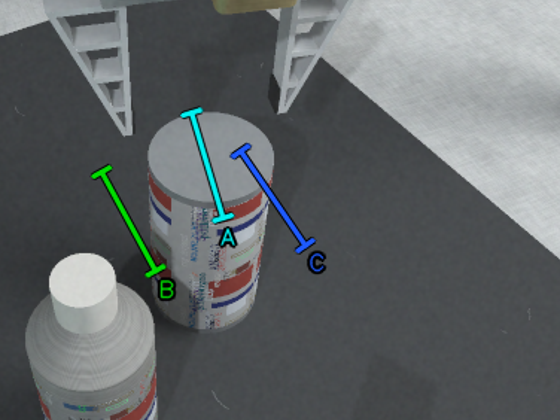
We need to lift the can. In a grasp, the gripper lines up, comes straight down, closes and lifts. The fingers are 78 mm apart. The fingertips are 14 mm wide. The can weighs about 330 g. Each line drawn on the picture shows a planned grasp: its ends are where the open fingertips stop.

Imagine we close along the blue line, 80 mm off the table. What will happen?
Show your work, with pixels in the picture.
Open fingertips: (240, 151) and (305, 245)
Way in: clear.
The fingers overlap it by 42 mm from their tips.
They meet a corner or a slope.
That's too steep for friction to hold.
Answer: It slips out as the fingers close.
